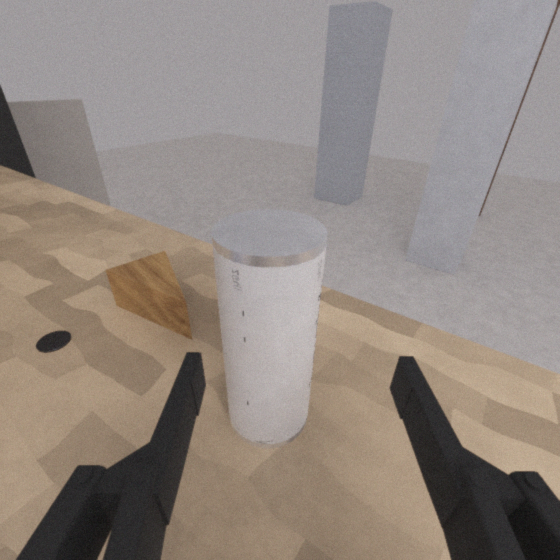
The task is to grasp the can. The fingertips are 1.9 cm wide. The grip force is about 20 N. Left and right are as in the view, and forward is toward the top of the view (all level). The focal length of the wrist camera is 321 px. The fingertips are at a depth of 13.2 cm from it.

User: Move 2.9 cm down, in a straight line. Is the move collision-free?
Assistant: Yes

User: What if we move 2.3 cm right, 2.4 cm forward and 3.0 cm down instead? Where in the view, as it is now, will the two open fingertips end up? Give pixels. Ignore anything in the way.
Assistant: (262, 373) and (411, 376)

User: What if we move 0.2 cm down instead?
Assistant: (204, 371) and (393, 375)

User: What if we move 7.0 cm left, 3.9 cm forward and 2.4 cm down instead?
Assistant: (94, 343) and (237, 346)

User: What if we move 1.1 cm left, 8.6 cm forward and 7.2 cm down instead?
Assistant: (222, 346) and (325, 348)

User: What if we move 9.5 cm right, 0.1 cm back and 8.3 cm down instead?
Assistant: (393, 477) and (533, 479)

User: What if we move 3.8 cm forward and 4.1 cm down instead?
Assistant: (224, 367) and (359, 369)

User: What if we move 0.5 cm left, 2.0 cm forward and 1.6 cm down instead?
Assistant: (205, 360) and (364, 363)
